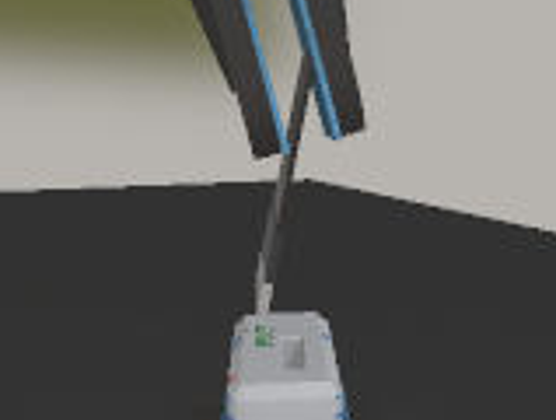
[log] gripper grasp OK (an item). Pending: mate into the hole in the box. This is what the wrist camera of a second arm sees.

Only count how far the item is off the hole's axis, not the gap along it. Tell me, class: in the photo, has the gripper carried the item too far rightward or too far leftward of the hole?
It has carried it too far leftward.
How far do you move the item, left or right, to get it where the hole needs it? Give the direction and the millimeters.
3.2 mm right
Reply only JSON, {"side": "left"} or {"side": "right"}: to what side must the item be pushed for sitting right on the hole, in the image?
{"side": "right"}
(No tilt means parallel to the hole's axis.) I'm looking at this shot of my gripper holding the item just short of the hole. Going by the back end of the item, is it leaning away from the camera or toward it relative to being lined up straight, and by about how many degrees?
Toward the camera, 10°
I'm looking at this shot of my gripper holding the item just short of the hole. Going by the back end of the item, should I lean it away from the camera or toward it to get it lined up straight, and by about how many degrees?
Away from the camera, 10°
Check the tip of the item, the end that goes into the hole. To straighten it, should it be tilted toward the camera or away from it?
Toward the camera
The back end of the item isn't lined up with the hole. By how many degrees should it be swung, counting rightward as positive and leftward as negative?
-13°
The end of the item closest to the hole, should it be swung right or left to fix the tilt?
It should be swung right.
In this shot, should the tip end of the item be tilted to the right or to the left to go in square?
It should be tilted to the right.
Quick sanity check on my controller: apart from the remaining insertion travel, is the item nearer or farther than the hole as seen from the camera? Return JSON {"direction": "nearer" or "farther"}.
{"direction": "farther"}
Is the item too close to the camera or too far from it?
Too far
